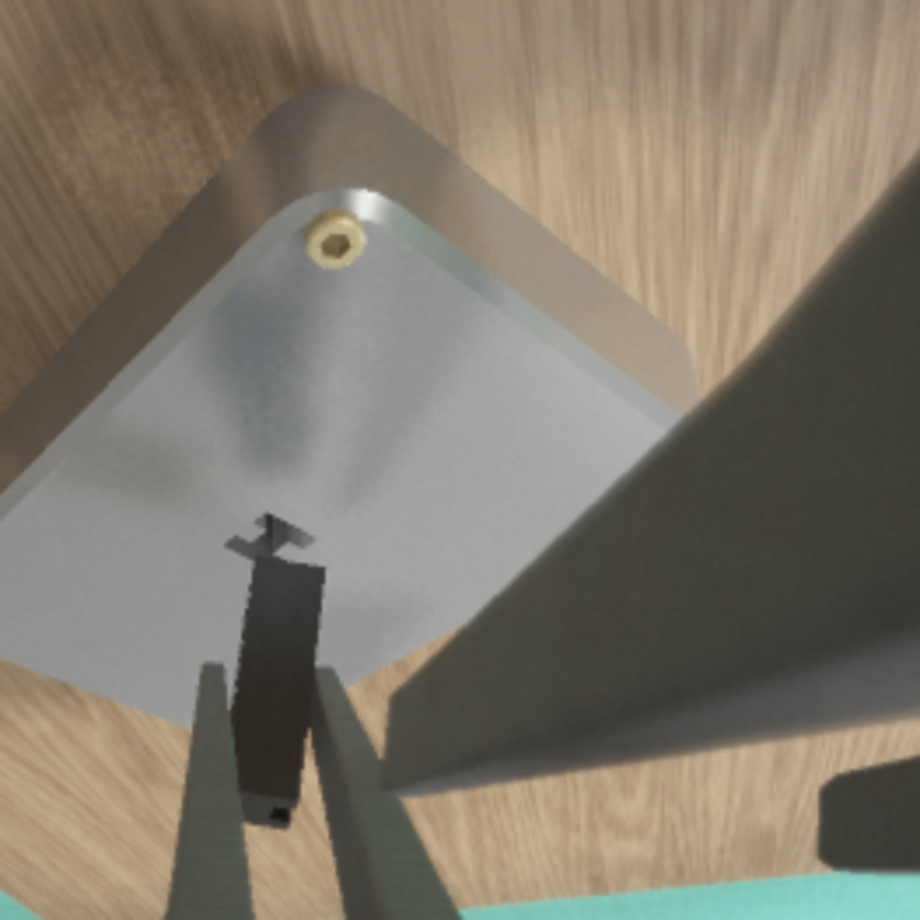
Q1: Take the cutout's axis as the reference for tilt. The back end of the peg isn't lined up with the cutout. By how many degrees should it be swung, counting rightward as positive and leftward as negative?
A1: +7.7°

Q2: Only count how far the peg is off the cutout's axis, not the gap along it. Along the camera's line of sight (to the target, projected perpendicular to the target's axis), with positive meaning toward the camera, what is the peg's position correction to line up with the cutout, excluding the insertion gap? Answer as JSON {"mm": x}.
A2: {"mm": -5.7}

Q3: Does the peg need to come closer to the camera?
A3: No.

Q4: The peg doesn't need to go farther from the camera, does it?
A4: Yes, it does.

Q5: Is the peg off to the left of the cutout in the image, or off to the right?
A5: It's off to the right.

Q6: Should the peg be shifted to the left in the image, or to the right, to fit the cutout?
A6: It should be shifted to the left.

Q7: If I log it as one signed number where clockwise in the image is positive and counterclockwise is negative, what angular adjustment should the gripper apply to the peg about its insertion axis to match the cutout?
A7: 33.6°

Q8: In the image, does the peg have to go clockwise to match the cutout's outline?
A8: Yes.

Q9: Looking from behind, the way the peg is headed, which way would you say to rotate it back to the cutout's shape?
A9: Clockwise.
